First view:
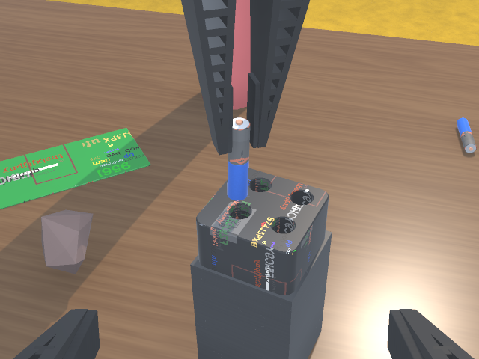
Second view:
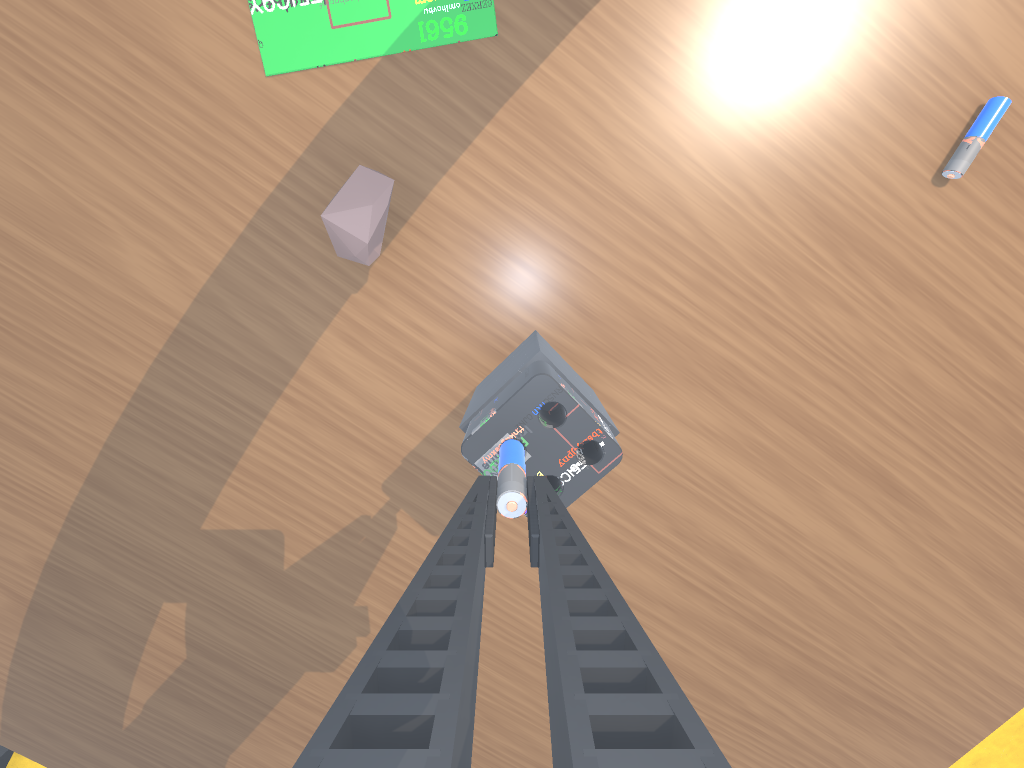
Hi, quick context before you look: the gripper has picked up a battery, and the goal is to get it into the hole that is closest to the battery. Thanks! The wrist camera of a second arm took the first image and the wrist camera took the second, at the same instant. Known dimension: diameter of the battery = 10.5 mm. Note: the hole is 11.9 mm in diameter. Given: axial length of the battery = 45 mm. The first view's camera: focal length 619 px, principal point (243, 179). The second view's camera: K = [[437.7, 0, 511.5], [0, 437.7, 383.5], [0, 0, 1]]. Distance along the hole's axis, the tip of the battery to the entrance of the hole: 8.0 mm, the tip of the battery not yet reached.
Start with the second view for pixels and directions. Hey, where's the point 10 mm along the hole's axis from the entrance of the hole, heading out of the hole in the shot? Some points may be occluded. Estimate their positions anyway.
(511, 460)

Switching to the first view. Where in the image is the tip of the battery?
(237, 194)

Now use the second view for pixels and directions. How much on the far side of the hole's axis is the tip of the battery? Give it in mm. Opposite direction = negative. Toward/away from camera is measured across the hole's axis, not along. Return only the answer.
-3.7

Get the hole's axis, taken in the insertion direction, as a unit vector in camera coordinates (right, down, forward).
[0.03, -0.23, 0.97]

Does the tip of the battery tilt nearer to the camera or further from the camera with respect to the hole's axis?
Nearer

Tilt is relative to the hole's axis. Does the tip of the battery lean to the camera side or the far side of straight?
It leans to the camera side, by 2°.

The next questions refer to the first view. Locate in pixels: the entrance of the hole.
(239, 211)

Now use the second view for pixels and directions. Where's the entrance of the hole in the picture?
(512, 451)

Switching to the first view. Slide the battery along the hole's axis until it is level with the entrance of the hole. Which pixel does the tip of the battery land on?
(237, 206)

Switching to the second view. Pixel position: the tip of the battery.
(511, 450)

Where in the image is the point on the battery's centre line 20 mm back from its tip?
(511, 472)

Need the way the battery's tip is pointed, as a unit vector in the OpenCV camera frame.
[0.00, -0.26, 0.97]

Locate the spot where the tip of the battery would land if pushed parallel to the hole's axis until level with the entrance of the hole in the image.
(512, 443)

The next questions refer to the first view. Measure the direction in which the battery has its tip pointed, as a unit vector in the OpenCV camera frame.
[-0.03, 0.78, 0.63]

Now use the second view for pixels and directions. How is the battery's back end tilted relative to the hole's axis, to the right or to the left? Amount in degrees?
2 deg right

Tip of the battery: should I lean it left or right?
Right.
